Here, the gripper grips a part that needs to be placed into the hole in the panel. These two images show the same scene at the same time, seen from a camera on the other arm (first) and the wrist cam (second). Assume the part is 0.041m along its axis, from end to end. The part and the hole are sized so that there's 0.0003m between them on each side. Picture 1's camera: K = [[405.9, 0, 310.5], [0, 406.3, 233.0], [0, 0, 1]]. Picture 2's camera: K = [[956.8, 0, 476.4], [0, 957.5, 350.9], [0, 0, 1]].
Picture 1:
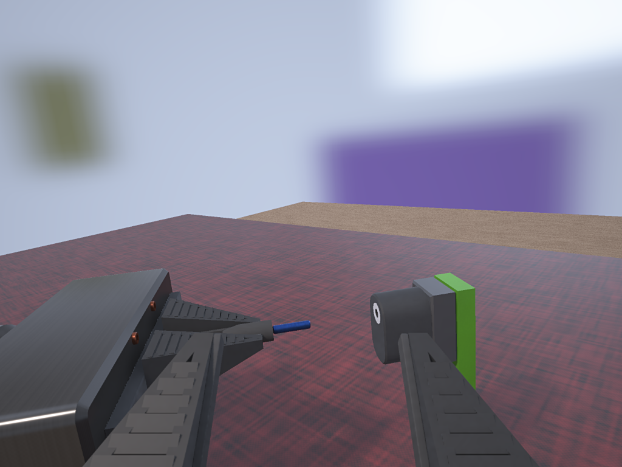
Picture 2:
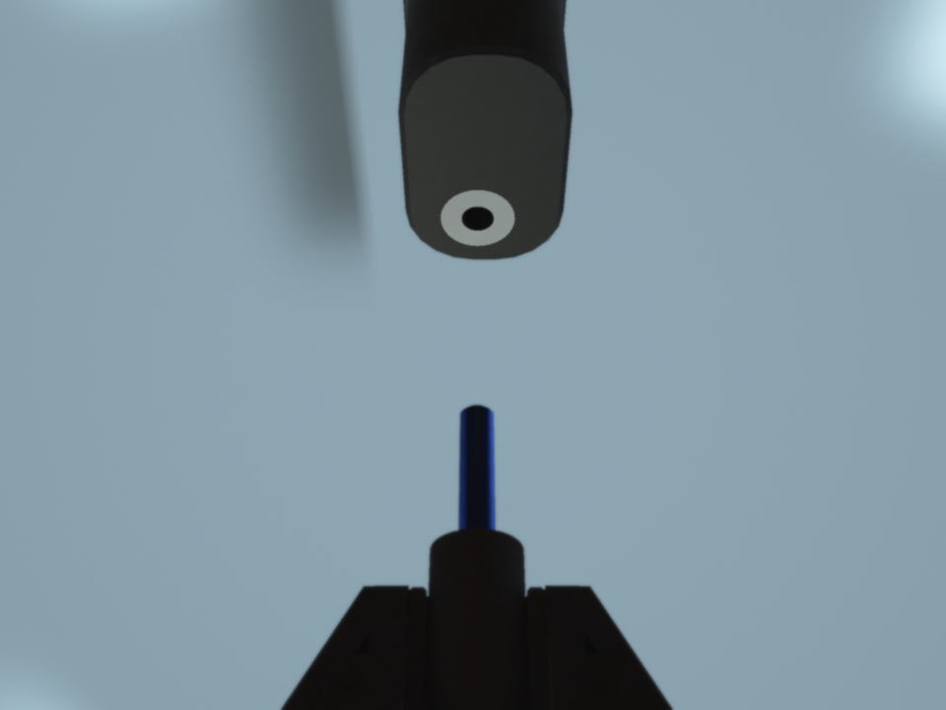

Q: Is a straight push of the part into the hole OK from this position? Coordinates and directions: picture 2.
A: Yes. It's lined up and straight, so slide it straight in.
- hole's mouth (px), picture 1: (376, 313)
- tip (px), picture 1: (310, 324)
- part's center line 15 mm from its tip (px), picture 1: (278, 329)
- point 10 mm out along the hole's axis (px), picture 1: (357, 316)
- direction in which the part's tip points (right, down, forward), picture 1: [0.98, -0.12, 0.14]
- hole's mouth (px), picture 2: (477, 218)
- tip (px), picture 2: (476, 411)
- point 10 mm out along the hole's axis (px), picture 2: (477, 269)
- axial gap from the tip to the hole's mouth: 33.1 mm
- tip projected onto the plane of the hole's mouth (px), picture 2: (477, 218)
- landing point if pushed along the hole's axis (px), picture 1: (376, 313)
